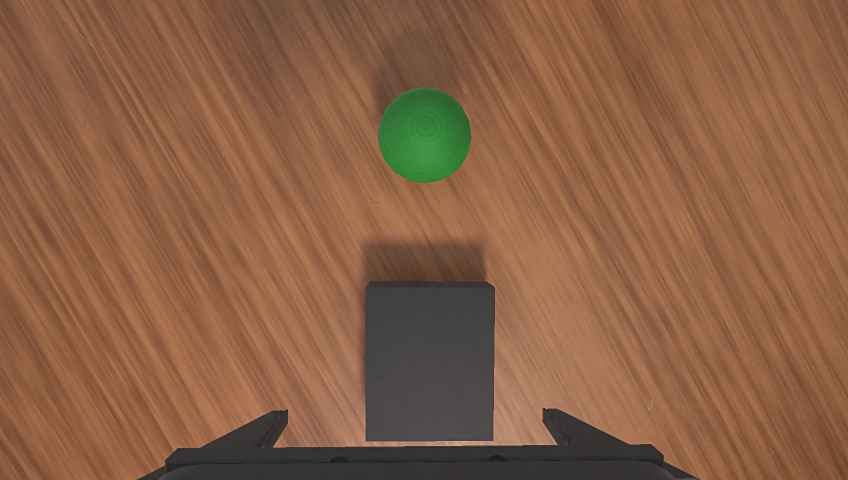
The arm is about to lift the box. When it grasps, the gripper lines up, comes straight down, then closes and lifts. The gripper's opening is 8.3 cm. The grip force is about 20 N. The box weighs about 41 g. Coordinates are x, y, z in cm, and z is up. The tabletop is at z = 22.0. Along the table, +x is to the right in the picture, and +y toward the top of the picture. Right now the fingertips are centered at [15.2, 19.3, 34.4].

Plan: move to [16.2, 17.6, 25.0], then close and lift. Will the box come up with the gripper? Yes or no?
No

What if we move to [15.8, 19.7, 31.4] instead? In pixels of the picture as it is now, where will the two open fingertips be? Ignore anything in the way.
[323, 374] and [533, 373]

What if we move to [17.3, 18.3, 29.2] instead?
[368, 387] and [553, 386]

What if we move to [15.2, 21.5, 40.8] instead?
[185, 452] and [646, 448]

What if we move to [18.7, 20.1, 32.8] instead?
[397, 374] and [624, 373]
